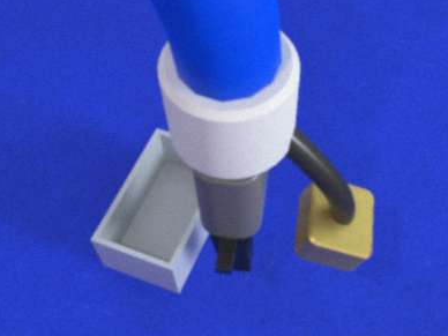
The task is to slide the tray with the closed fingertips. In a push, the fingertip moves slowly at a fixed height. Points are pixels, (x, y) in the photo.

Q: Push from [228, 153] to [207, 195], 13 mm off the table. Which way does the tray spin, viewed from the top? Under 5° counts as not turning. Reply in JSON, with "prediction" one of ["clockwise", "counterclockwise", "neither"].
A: {"prediction": "clockwise"}

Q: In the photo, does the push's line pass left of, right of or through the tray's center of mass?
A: Right of it
